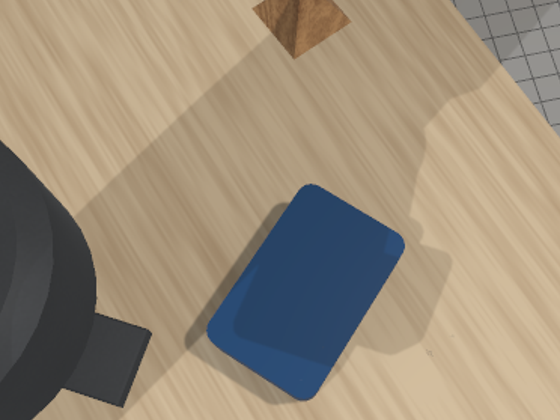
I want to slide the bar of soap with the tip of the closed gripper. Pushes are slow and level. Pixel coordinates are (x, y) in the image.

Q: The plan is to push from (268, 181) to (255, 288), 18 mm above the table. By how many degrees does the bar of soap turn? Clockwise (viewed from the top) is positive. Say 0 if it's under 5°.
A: -13
